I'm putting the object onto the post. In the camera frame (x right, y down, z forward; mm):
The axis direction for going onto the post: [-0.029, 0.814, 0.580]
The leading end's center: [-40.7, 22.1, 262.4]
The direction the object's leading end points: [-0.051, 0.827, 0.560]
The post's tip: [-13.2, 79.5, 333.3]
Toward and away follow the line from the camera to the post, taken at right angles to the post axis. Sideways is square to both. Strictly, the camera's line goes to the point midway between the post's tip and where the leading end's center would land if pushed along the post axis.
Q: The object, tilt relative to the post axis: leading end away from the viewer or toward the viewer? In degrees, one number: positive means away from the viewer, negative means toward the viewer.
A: -1
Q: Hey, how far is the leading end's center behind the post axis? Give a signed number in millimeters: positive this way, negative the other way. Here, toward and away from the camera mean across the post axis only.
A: -21
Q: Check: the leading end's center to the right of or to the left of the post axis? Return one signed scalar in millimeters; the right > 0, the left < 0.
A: -32
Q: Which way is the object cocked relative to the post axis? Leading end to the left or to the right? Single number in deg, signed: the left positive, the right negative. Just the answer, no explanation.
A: 1
